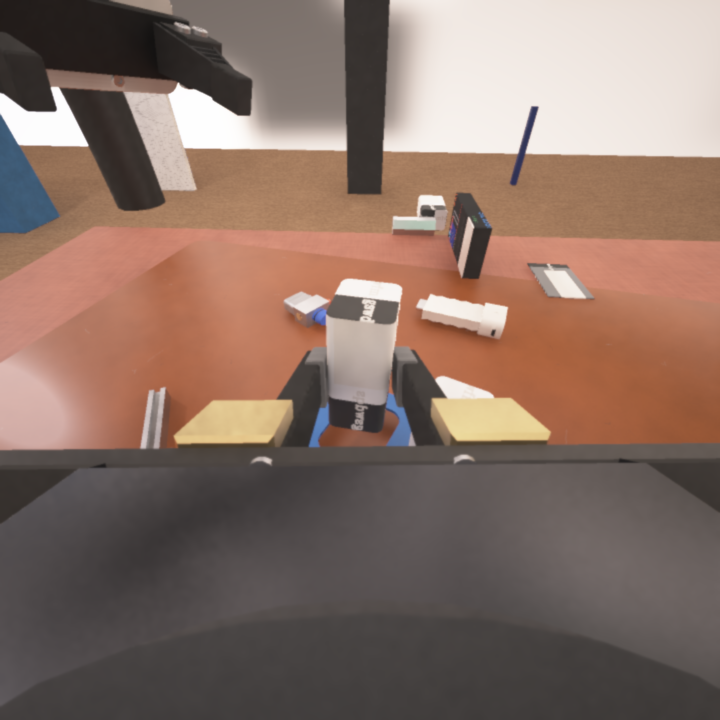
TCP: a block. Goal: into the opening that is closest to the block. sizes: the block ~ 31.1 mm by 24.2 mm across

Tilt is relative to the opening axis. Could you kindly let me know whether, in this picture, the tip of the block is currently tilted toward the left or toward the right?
The tip is tilted toward the left.
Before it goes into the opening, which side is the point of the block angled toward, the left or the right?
It's angled toward the left.
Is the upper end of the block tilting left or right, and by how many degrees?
Right, 2 degrees
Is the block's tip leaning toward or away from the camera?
It's leaning toward the camera.
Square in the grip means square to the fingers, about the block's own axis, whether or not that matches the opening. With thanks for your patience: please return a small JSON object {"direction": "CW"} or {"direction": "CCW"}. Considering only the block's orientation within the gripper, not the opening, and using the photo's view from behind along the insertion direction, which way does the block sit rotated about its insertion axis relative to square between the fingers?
{"direction": "CW"}
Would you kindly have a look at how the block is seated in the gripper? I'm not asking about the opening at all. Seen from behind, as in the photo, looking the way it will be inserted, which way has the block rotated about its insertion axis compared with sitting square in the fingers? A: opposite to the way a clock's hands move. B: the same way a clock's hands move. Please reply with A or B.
B
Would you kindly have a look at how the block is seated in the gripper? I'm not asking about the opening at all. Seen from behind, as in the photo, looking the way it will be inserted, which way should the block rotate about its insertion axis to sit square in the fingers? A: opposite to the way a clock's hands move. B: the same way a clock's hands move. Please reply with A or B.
A
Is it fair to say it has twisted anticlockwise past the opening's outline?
Yes
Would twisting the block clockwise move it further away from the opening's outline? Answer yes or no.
No
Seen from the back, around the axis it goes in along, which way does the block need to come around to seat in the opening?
Clockwise
